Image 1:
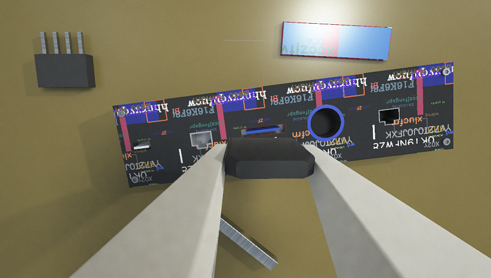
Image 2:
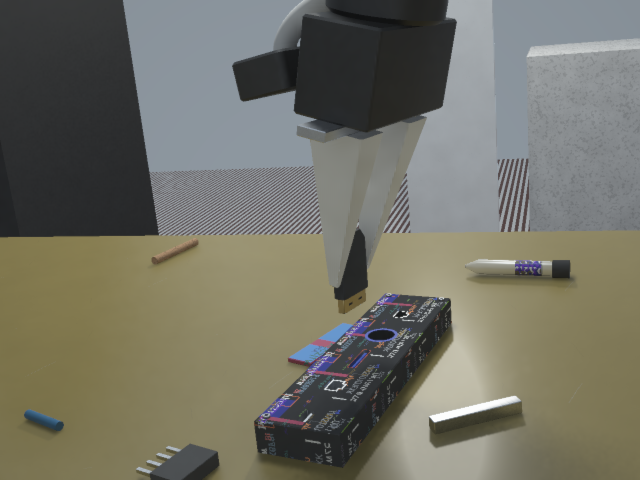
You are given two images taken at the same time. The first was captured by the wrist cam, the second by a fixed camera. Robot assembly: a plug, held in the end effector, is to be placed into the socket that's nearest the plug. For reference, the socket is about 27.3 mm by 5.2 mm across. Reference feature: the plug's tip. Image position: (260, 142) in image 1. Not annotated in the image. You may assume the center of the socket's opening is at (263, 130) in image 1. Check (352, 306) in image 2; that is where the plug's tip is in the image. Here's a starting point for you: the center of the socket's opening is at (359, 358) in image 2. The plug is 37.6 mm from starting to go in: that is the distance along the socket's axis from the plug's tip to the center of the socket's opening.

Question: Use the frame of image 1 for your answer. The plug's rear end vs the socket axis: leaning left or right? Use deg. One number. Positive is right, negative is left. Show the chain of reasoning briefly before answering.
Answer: Tip at (260, 142)
30 mm back along its center line: (266, 156)
If it were straight, that would be at (263, 156)
The difference has a component of 2.9 px right
At about 2.58 px/mm, that's 2.9 / 2.58 = 1.1 mm
Its rear end leans asin(1.1 / 30) = 2° that way, so its tip points left
Final answer: 2
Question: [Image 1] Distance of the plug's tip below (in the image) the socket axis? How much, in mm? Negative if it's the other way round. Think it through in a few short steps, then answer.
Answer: Tip at (260, 142), socket at (263, 130)
Gap along the axis ≈ 37.6 mm
Pushed straight in, it lands at (257, 131)
Its miss has a component of 0.6 px down in the image
Scale that way ≈ 1.58 px/mm
Offset = 0.6 / 1.58 = 0.4 mm
Final answer: 0.4
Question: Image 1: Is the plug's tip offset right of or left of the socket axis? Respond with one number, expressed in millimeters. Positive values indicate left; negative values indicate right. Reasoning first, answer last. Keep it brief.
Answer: Tip at (260, 142), socket at (263, 130)
Gap along the axis ≈ 37.6 mm
Pushed straight in, it lands at (257, 131)
Its miss has a component of 5.6 px left
Scale that way ≈ 1.6 px/mm
Offset = 5.6 / 1.6 = 3.5 mm
Final answer: 3.5
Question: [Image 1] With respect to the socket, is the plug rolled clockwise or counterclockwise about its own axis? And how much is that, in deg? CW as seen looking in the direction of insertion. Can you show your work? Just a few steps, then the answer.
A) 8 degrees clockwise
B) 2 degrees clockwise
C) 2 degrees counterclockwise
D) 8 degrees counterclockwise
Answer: Across its tip, its midline runs from (232, 142) to (287, 142)
Matched to the socket, that would run from (232, 146) to (287, 139)
So it's rolled about 8° clockwise
Final answer: A
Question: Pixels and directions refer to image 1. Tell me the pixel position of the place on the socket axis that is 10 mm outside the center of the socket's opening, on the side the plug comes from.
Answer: (264, 133)
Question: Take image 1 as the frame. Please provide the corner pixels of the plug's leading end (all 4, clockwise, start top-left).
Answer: (232, 137), (287, 137), (287, 147), (232, 147)
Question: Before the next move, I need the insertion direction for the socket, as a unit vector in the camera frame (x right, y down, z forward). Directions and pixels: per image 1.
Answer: [0.01, -0.17, 0.99]
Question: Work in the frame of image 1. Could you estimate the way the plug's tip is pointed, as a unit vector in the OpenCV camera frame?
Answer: [-0.03, -0.17, 0.99]
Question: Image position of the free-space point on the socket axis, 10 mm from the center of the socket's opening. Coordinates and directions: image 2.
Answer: (358, 344)
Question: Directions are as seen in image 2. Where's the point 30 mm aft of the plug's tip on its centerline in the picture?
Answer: (349, 261)
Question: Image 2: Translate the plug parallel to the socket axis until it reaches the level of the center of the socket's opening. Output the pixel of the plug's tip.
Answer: (357, 360)
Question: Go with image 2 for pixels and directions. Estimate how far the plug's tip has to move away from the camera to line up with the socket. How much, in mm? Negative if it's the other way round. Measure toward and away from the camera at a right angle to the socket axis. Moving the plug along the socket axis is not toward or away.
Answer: 3.2
